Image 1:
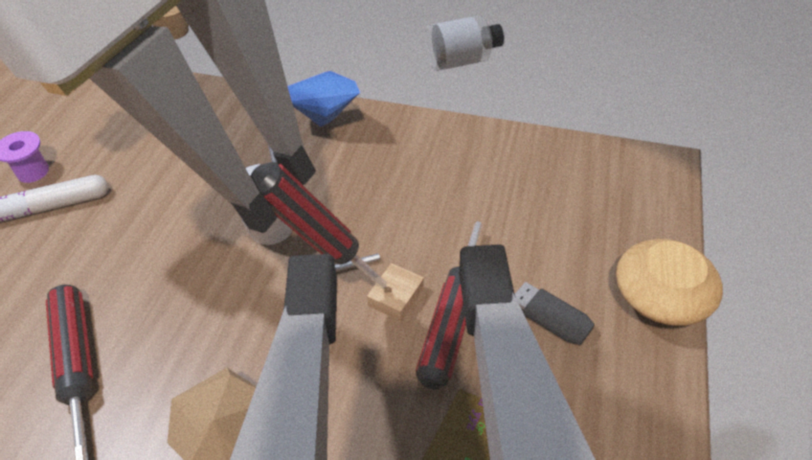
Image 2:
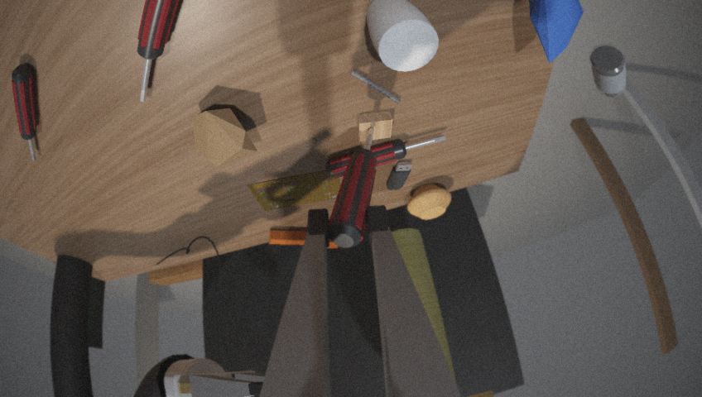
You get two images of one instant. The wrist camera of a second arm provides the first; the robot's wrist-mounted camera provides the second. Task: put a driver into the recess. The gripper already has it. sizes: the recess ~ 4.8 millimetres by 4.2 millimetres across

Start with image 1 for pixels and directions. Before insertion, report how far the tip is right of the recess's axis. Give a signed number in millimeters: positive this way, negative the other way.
-2.1

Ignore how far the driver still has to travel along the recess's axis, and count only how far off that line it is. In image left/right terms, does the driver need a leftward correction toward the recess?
No

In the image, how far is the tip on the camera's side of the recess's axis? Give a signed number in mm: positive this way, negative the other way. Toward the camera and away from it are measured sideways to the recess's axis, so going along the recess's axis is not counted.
-1.4

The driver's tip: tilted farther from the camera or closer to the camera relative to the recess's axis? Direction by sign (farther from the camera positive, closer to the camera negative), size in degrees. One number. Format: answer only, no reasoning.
5

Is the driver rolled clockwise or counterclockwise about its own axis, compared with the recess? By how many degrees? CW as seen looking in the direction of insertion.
Can't tell exactly from this view: probably between 6 degrees clockwise and 29 degrees counterclockwise. A closer look or another angle would help.

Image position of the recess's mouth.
(388, 290)

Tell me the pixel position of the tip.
(383, 284)

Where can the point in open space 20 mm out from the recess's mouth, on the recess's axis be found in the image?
(386, 266)

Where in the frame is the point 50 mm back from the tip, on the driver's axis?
(332, 238)

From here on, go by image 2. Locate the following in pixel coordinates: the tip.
(371, 130)

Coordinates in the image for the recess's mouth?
(370, 129)

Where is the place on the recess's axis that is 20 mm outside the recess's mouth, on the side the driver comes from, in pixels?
(376, 149)

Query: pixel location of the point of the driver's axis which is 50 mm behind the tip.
(361, 169)

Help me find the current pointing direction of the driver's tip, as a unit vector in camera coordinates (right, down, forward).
[0.18, -0.66, 0.73]

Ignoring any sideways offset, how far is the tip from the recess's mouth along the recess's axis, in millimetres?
3.1 mm

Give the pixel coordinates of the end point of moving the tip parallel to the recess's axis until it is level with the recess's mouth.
(370, 127)

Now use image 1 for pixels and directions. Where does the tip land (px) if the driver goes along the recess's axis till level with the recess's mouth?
(384, 288)

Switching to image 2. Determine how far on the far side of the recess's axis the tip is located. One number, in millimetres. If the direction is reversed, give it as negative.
-2.5

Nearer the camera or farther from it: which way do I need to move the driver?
Farther from it.
